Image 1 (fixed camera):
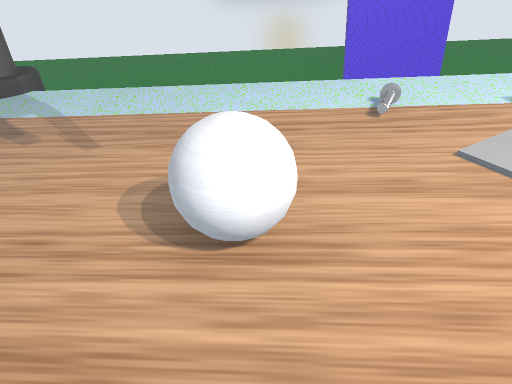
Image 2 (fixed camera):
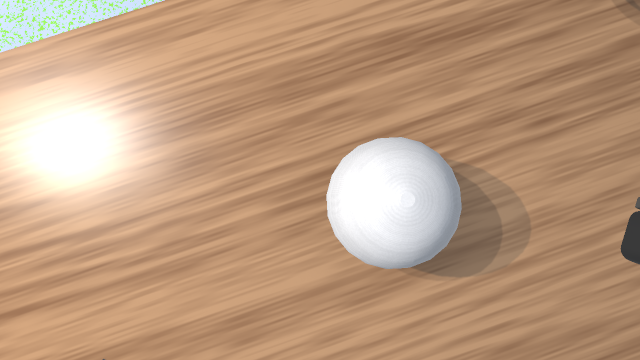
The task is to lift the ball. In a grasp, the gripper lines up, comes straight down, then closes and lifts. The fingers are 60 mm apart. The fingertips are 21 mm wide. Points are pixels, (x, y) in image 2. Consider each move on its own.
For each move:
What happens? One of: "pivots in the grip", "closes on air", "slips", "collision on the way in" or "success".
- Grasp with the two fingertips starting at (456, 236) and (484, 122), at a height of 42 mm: collision on the way in
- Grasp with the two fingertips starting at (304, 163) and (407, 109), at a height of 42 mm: slips
